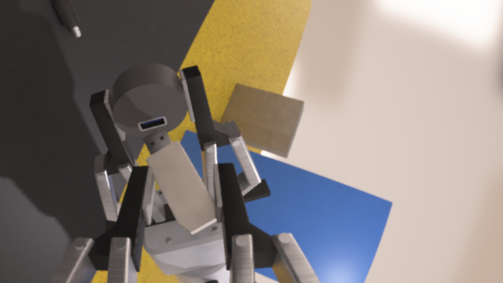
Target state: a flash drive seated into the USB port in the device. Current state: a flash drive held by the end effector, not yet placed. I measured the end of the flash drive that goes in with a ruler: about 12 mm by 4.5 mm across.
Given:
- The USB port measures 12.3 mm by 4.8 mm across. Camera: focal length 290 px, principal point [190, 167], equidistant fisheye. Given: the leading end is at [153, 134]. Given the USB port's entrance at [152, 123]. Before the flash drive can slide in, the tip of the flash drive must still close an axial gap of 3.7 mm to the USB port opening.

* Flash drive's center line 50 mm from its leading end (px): [201, 220]
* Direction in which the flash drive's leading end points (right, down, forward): [-0.46, -0.80, 0.38]
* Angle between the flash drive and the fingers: 36 deg
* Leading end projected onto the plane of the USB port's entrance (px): [153, 128]
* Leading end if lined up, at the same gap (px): [153, 129]
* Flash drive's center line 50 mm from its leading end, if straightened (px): [170, 226]

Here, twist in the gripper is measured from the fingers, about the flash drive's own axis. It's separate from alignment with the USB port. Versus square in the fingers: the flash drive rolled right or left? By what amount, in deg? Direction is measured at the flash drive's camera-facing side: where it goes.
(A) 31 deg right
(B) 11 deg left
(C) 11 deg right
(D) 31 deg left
B

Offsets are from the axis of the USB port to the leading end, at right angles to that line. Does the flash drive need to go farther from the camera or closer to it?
Closer to the camera, by 4 mm.

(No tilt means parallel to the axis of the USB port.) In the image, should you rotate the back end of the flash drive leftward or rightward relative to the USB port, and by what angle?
Leftward, 16°

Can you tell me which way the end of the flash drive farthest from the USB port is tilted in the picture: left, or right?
Right

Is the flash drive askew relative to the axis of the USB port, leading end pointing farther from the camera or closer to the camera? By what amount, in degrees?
Closer, 7 deg

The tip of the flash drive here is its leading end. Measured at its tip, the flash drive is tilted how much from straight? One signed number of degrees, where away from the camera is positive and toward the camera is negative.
-7°
